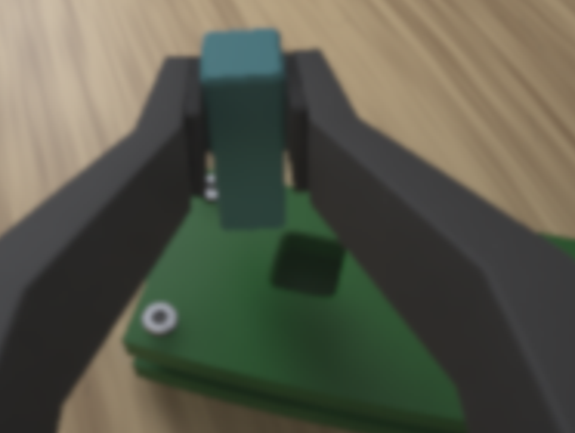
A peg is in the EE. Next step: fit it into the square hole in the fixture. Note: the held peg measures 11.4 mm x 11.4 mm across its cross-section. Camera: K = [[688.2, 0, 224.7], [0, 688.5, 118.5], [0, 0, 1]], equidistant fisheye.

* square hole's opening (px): [309, 263]
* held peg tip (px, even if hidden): [252, 205]
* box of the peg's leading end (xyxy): [223, 182, 282, 230]
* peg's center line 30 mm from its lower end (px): [243, 80]
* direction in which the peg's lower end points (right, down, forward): [0.07, 0.70, 0.71]
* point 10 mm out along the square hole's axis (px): [311, 233]
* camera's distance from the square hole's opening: 12.8 cm
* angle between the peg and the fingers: 72°
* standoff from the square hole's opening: 10.6 mm
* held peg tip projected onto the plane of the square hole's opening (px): [253, 239]

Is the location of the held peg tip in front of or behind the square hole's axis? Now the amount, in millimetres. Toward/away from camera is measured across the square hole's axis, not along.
behind, 5.3 mm

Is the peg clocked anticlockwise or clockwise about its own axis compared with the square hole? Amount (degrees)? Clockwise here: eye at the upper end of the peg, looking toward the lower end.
anticlockwise, 18°
